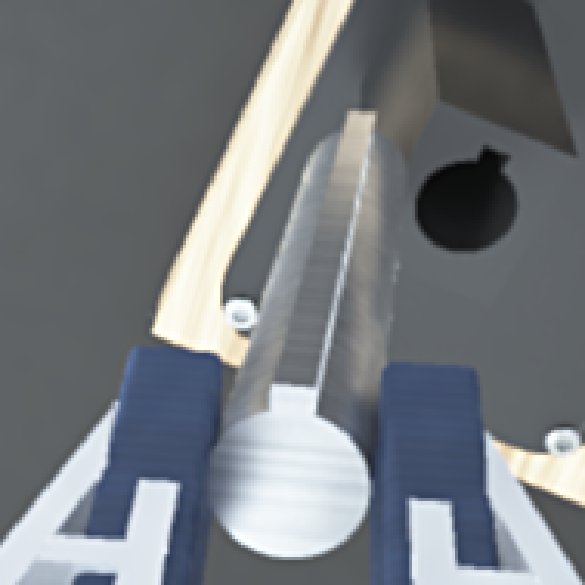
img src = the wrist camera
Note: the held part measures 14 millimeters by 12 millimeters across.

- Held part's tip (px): (356, 177)
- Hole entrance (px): (465, 207)
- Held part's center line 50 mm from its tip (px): (322, 328)
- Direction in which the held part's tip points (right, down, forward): [0.20, -0.39, 0.90]
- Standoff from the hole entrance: 4 mm
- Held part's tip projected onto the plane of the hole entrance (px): (356, 165)
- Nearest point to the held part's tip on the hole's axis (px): (467, 220)

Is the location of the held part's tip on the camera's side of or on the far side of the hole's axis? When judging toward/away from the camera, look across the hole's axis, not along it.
Camera's side

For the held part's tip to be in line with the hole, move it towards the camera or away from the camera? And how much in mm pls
Away, 7 mm

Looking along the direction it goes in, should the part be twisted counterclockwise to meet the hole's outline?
No.

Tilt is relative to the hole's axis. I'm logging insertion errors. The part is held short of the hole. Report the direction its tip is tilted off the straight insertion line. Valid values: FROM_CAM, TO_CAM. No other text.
FROM_CAM

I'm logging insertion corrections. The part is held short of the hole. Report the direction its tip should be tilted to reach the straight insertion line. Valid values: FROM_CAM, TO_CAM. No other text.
TO_CAM

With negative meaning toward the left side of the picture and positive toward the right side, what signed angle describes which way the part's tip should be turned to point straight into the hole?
-3°
